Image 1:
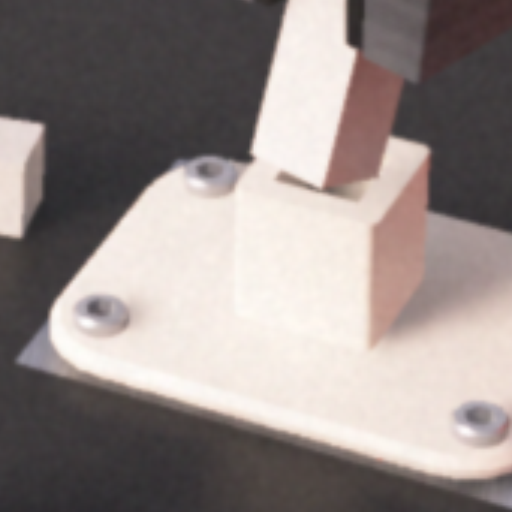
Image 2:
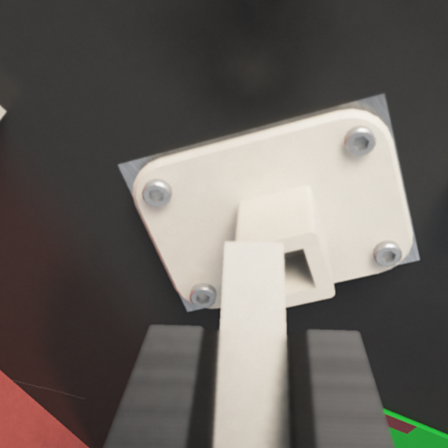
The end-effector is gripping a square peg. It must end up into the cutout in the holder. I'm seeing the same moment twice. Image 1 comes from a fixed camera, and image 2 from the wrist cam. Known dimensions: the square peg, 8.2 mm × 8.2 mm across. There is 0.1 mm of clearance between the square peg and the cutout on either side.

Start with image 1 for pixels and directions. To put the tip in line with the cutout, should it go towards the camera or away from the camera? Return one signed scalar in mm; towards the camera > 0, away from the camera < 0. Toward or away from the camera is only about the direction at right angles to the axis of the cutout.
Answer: -9.9
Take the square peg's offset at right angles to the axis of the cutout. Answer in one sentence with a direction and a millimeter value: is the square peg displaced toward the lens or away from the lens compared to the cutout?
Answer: It is displaced 9.9 mm toward the lens.
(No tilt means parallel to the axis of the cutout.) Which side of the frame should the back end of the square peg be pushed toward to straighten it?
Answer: Left
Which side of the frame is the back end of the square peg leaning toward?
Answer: Right
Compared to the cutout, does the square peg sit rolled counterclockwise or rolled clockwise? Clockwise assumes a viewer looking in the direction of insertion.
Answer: clockwise
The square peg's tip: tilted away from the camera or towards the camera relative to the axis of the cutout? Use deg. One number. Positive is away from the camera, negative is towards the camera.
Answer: -16
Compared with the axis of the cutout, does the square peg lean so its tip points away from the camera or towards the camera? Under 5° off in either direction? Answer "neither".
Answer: towards
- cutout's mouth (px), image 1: [333, 168]
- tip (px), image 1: [314, 166]
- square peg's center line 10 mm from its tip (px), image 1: [341, 61]
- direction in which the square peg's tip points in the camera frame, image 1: [-0.19, 0.94, 0.29]
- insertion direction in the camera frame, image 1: [0.06, 0.85, 0.52]
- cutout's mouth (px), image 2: [285, 274]
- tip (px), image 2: [253, 257]
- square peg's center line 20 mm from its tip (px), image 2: [251, 401]
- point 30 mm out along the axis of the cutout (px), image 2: [291, 445]
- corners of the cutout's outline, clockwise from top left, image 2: [253, 260], [303, 248], [316, 287], [267, 298]
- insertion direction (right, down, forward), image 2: [0.01, -0.46, 0.89]
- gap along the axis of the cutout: 7.0 mm
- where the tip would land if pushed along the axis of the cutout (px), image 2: [254, 229]
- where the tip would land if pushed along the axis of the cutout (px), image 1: [313, 230]
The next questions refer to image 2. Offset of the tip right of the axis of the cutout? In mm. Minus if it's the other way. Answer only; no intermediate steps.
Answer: -4.8
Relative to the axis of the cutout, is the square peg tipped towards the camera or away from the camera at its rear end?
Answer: away
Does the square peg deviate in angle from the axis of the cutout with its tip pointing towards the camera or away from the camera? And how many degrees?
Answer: towards, 20°
